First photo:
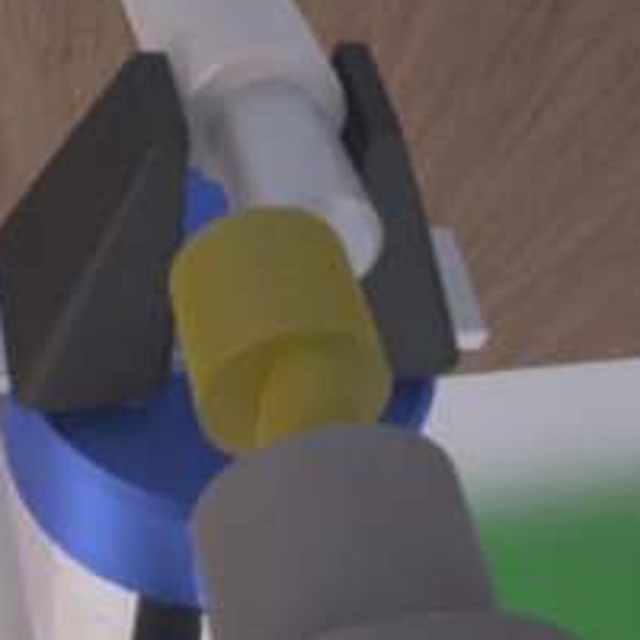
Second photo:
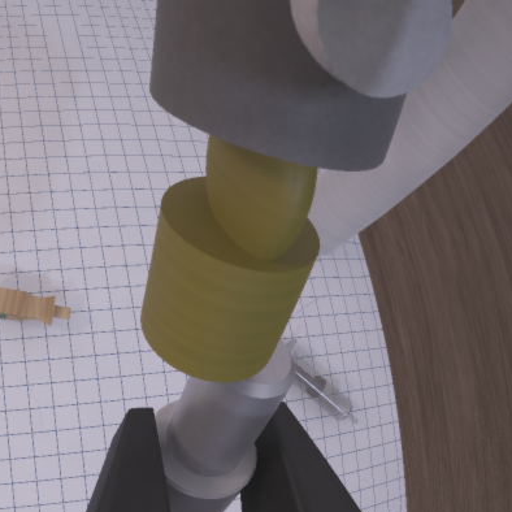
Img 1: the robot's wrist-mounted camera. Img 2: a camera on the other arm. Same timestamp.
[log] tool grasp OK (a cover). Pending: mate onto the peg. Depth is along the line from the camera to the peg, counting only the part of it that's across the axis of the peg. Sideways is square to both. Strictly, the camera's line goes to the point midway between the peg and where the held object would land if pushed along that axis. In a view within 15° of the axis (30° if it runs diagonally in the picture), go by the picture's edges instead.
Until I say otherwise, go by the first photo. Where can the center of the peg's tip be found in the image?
(321, 255)
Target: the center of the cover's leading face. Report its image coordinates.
(258, 273)
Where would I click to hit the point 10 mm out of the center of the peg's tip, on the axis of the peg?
(344, 312)
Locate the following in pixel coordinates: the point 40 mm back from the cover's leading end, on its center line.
(336, 552)
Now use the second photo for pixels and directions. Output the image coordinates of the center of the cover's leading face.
(208, 328)
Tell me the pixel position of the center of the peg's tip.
(253, 350)
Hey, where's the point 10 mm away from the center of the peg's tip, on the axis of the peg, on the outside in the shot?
(275, 305)
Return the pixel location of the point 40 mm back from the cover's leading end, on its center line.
(278, 69)
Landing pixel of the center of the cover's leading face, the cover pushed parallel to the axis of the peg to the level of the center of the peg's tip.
(201, 345)
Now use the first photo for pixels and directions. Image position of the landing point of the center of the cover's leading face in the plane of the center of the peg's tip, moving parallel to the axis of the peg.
(251, 252)
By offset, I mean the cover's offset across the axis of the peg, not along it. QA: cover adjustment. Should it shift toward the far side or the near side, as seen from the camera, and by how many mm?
Far side, 4.6 mm
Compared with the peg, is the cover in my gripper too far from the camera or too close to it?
It's too close to the camera.
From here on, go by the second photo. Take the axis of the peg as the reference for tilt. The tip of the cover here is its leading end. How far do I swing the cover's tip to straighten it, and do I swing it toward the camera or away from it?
2°, toward the camera
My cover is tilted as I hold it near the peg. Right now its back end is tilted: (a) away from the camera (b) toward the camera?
b
